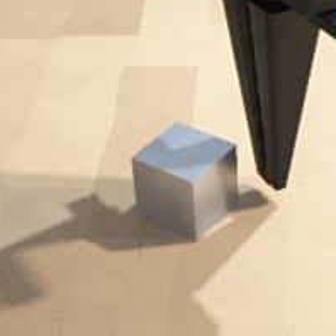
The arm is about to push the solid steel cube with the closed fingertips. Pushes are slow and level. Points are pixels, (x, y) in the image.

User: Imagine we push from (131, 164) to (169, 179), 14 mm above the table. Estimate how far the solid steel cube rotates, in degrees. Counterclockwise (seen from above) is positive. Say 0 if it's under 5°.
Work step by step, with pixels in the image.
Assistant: In the image, it goes mostly right.
The center of mass is at (186, 181). Projected to the push's height, it's at (186, 187).
The push's line passes through the center of mass.
Pushing right, through the center of mass, slides it with almost no turn.
Answer: 0
